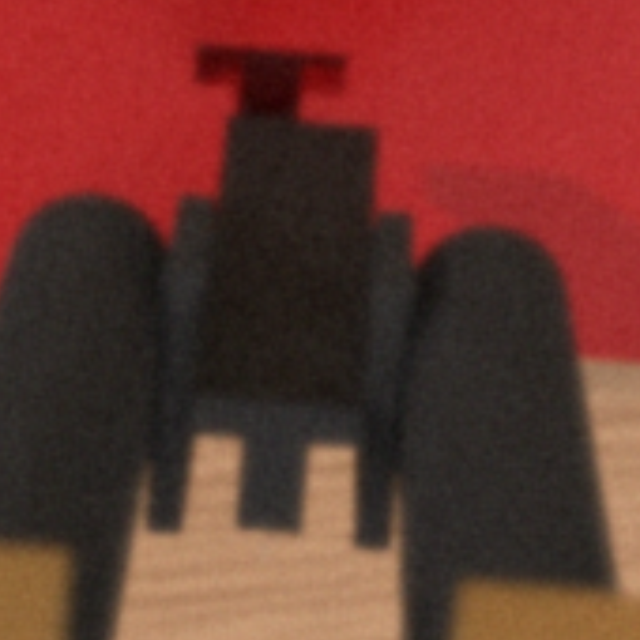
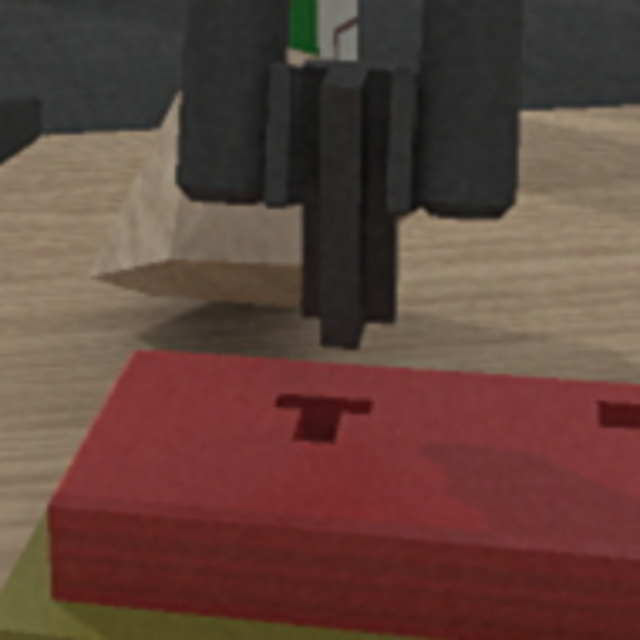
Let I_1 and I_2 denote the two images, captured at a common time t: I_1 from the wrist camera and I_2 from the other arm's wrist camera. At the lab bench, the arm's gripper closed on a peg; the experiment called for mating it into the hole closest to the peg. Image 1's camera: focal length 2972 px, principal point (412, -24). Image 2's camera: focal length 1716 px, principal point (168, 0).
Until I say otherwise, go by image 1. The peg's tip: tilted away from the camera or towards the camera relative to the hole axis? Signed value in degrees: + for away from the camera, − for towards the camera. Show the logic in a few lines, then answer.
If it were straight, the peg would be seen about 37° from end-on
It's seen about 37° from end-on
Its tail end leans 37 - 37 = 0°
So: 0
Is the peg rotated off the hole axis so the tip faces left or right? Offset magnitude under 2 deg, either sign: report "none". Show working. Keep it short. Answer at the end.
Tip at (298, 181)
20 mm back along its center line: (280, 387)
If it were straight, that would be at (276, 387)
The difference has a component of 4.1 px right
At about 17.3 px/mm, that's 4.1 / 17.3 = 0.2 mm
Its tail end leans asin(0.2 / 20) = 1° that way, so its tip points left
So: none
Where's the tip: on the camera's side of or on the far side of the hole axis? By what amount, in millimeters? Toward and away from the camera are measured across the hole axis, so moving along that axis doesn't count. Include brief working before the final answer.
Image 1: tip at (298, 181), hole at (267, 111)
Image 2: tip at (345, 329), hole at (319, 418)
Let g be the gap along the axis, d the offset away from image 1's camera, and s the offset to the right in image 1
s ≈ 2.5 mm
In image 1 it looks 4.2 mm out along the axis: 0.58 g + 0.82 d - 0.01 s = 4.2
In image 2 it looks 8.9 mm out along the axis: 0.89 g - 0.45 d - 0.08 s = 8.9
Solving: g = 9.5 mm, d = -1.5 mm
So: Camera's side, 1.5 mm
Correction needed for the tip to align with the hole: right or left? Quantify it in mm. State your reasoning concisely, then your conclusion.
Tip at (298, 181), hole at (267, 111)
Gap along the axis ≈ 9.4 mm
Pushed straight in, it lands at (307, 97)
Its miss has a component of 37.7 px right
Scale that way ≈ 15.09 px/mm
Offset = 37.7 / 15.09 = 2.5 mm
So: Left, 2.5 mm
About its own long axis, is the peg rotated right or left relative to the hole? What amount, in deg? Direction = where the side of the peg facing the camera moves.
Right, 1 deg
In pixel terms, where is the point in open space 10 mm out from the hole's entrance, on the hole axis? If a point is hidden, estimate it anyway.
(256, 202)
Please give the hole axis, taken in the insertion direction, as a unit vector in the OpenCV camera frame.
[0.03, -0.54, 0.84]
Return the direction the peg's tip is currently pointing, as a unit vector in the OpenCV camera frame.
[0.02, -0.54, 0.84]
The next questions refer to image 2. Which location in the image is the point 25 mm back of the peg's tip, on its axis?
(347, 92)
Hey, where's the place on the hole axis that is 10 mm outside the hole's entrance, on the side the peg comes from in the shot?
(318, 328)
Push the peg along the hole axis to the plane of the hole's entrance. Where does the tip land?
(346, 414)
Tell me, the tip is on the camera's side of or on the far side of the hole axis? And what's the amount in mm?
Far side, 1.1 mm
